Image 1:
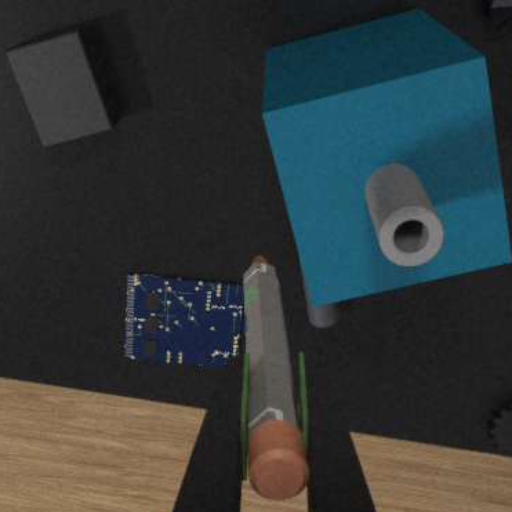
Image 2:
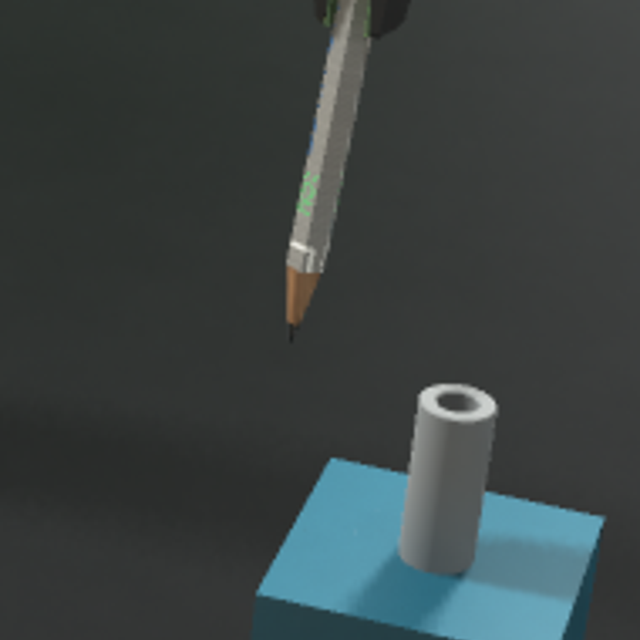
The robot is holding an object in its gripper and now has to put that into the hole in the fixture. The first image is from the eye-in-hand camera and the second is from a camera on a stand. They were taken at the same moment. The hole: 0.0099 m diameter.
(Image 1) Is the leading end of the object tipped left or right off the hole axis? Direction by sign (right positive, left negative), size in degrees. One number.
-3
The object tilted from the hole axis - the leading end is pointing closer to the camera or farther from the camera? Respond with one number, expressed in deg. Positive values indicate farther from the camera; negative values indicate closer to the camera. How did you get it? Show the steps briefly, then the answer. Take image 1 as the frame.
Leading end at (258, 254)
50 mm back along its center line: (265, 326)
If it were straight, that would be at (255, 342)
The difference has a component of 13.1 px closer to the camera
At about 4.01 px/mm, that's 13.1 / 4.01 = 3.3 mm
Its tail end leans asin(3.3 / 50) = 4° that way, so its leading end points farther from the camera
So: 4
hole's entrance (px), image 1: (411, 237)
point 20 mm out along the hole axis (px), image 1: (423, 266)
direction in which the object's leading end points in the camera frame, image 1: [-0.05, -0.38, 0.92]
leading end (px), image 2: (290, 340)
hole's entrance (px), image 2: (458, 401)
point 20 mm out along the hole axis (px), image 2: (469, 324)
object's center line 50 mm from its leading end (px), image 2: (330, 143)
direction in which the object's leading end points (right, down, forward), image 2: [-0.19, 0.91, 0.37]
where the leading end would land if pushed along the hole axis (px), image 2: (289, 351)
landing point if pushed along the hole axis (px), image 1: (259, 250)
